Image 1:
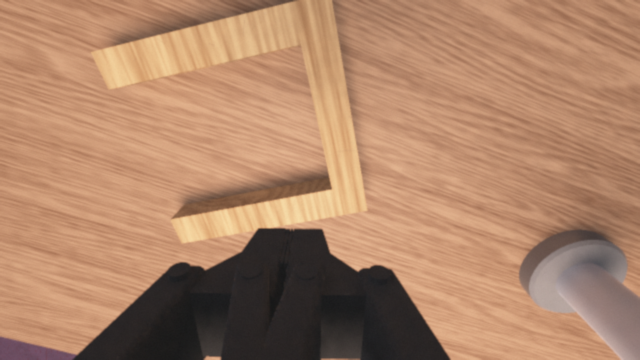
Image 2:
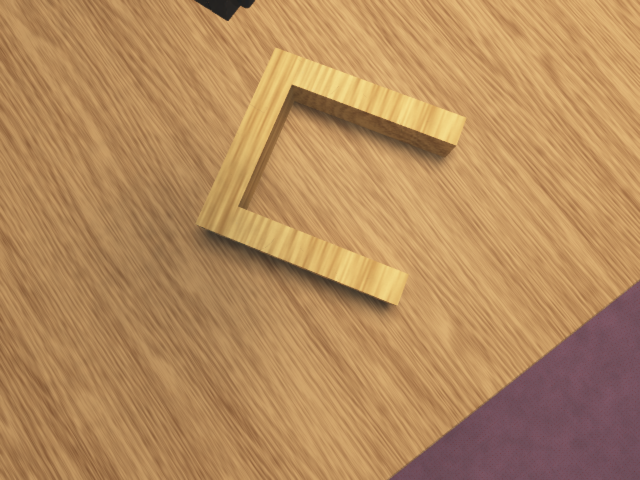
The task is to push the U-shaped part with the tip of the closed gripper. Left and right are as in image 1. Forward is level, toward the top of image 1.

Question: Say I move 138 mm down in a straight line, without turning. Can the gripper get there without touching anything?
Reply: Yes.
